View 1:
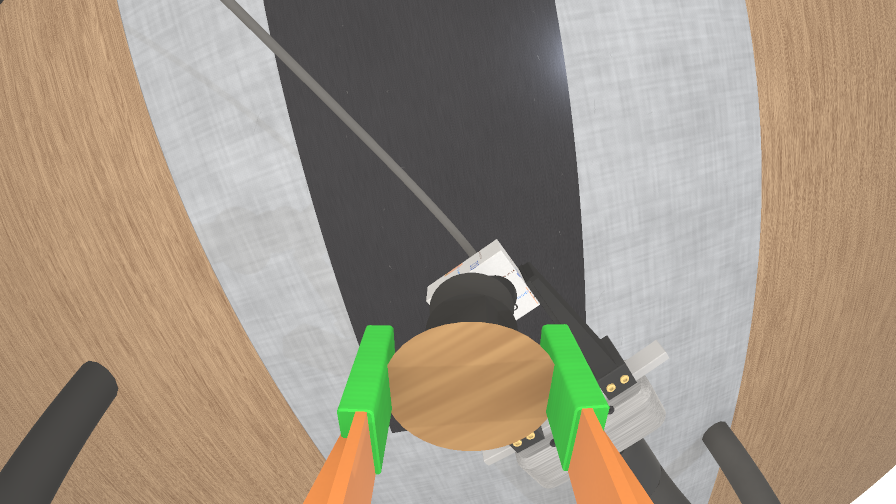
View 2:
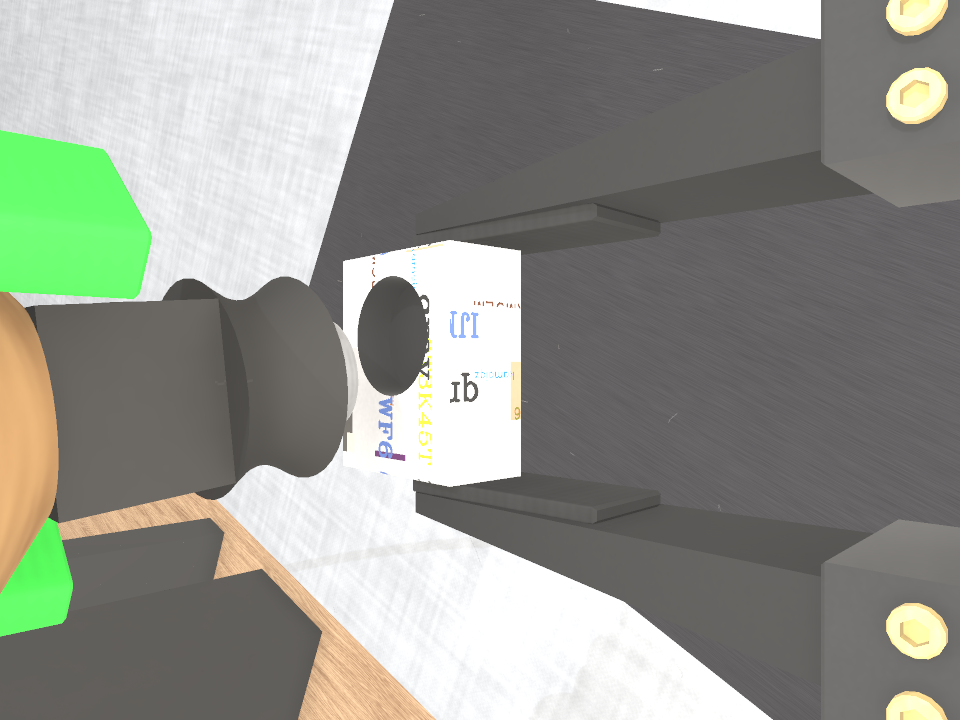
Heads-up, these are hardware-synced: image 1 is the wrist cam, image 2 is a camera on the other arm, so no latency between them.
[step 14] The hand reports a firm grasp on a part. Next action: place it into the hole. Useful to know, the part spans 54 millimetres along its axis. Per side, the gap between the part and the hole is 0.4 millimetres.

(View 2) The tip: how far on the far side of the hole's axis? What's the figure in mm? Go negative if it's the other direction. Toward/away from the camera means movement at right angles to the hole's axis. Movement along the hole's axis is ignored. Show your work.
View 2: tip at (325, 373), hole at (390, 336)
View 1: tip at (471, 301), hole at (493, 297)
Let g be the gap along the axis, d the offset away from view 2's camera, and s the offset downward in view 2
s ≈ 6.4 mm
In view 2 it looks 10.6 mm out along the axis: 0.82 g + 0.58 d - 0.02 s = 10.6
In view 1 it looks -0.5 mm out along the axis: 0.42 g - 0.84 d + 0.33 s = -0.5
Solving: g = 8.0 mm, d = 7.1 mm
So: +7.1
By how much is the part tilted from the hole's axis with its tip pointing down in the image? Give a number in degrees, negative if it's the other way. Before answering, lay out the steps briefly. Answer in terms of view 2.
Tip at (325, 373)
30 mm back along its center line: (142, 396)
If it were straight, that would be at (137, 375)
The difference has a component of 20.8 px down in the image
At about 7.15 px/mm, that's 20.8 / 7.15 = 2.9 mm
Its rear end leans asin(2.9 / 30) = 6° that way, so its tip points up in the image
So: -6
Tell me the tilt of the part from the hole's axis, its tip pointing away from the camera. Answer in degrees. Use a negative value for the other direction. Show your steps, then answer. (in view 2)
If it were straight, the part would be seen about 60° from end-on
It's seen about 57° from end-on
Its rear end leans 60 - 57 = 3° closer to the camera, so its tip points farther from the camera
So: +3
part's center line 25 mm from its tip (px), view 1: (471, 337)
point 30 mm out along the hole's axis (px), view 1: (501, 332)
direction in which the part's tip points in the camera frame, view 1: [0.05, -0.40, 0.91]
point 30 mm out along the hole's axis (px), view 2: (214, 330)
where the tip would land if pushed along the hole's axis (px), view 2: (366, 372)
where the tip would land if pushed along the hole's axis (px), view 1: (470, 293)
